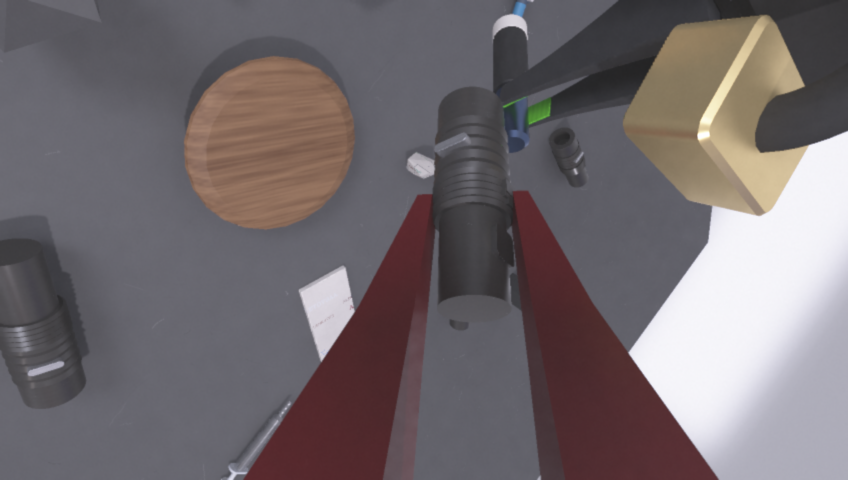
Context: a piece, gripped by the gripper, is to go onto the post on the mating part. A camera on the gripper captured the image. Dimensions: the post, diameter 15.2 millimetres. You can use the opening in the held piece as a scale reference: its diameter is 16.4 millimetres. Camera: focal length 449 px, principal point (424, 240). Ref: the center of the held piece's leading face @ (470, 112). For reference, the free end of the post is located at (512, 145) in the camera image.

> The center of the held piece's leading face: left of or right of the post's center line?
Left

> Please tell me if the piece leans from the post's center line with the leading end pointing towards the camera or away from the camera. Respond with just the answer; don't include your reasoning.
Away

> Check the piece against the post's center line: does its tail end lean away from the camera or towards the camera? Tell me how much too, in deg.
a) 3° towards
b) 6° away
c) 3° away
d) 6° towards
a

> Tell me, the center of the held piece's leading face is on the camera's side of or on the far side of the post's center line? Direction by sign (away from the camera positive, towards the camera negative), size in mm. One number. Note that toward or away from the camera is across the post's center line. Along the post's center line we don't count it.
-22.8

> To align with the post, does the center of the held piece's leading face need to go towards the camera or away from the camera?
Away

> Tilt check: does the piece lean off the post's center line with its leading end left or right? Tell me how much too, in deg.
Left, 2°

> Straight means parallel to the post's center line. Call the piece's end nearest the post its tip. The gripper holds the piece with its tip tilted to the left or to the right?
The tip is tilted to the left.

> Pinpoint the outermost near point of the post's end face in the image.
(512, 136)

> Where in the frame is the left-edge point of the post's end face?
(499, 145)

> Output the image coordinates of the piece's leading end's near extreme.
(469, 86)

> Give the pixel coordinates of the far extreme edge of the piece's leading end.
(471, 134)

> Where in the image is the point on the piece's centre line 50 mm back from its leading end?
(472, 215)

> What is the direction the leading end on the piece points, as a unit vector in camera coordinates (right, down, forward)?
[0.04, -0.86, 0.50]

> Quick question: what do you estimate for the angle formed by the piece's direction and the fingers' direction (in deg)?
24°

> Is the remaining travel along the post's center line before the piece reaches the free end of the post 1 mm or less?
Yes

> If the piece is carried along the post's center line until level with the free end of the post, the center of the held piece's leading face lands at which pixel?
(470, 110)

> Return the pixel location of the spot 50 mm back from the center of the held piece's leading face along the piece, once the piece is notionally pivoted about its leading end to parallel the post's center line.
(467, 219)
